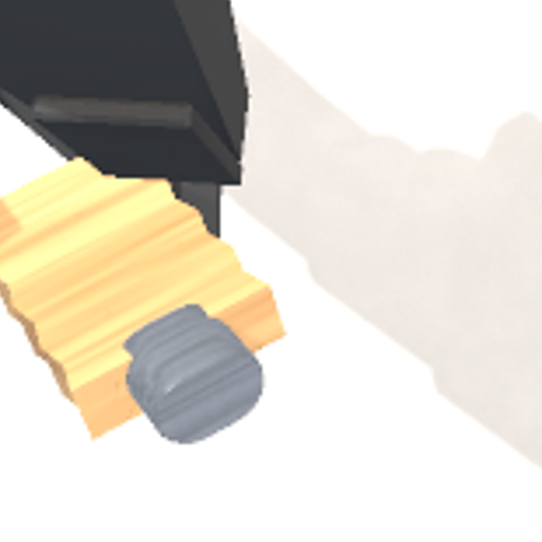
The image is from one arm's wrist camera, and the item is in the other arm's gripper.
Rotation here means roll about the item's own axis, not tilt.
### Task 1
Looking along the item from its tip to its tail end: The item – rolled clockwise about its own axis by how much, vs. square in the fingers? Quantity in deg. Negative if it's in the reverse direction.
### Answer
-17.1
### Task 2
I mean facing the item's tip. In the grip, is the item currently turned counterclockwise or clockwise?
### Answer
counterclockwise
